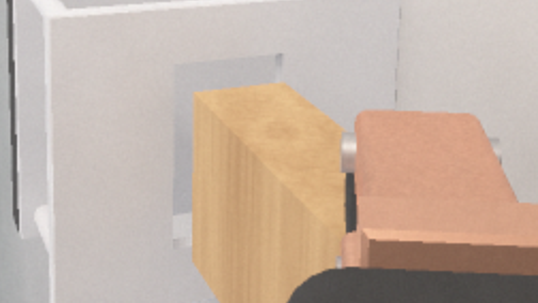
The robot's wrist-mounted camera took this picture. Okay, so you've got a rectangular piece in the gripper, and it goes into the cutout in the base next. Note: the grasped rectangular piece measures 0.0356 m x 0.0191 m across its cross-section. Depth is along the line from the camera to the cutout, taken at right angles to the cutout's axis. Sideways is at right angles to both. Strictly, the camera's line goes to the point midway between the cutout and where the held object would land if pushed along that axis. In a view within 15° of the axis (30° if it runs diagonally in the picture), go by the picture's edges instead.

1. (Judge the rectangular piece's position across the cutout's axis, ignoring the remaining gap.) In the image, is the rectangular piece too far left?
Yes

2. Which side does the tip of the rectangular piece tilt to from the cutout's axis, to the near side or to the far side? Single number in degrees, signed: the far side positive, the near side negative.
0
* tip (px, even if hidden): [235, 169]
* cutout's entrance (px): [228, 150]
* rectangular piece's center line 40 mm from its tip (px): [321, 263]
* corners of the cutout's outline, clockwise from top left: [174, 64], [283, 53], [278, 230], [173, 248]
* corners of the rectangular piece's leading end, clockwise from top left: [197, 95], [276, 86], [272, 238], [195, 252]
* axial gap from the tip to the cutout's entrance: 0.92 cm
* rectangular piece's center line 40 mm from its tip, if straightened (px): [321, 263]
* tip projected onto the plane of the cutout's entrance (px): [220, 152]
